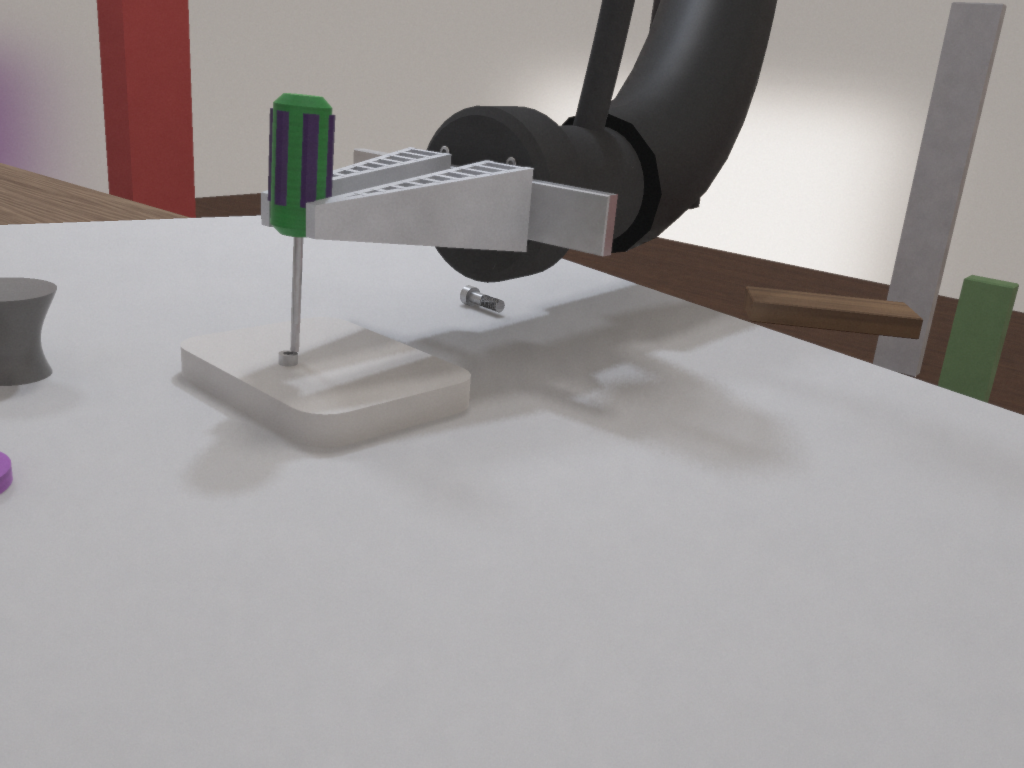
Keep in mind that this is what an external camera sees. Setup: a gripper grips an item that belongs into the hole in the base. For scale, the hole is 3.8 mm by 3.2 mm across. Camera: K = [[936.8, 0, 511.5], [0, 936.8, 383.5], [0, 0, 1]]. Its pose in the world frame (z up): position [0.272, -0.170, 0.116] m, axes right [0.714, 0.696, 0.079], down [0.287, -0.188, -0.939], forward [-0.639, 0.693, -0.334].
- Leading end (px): [294, 351]
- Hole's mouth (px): [288, 353]
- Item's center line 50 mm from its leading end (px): [299, 202]
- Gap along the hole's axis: 0.2 mm
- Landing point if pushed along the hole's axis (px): [294, 351]
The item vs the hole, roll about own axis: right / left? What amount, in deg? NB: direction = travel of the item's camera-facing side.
Can't tell exactly from this view: somewhere between 18° left and 31° right. I'd look again from closer, or from another side.
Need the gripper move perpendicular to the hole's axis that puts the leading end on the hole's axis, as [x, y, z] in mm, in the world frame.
[0.2, -2.7, 0.0]
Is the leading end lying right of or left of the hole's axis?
Right
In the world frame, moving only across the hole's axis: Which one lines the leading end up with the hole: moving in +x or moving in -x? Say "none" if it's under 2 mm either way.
none
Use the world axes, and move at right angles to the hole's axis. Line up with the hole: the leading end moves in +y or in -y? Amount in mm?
-y, 2.7 mm
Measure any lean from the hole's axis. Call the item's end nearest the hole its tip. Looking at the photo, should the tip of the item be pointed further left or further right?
It should be pointed further right.
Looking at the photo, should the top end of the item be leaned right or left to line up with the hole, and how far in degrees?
Left, 2°
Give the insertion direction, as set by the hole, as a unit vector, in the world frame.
[0.00, 0.00, -1.00]
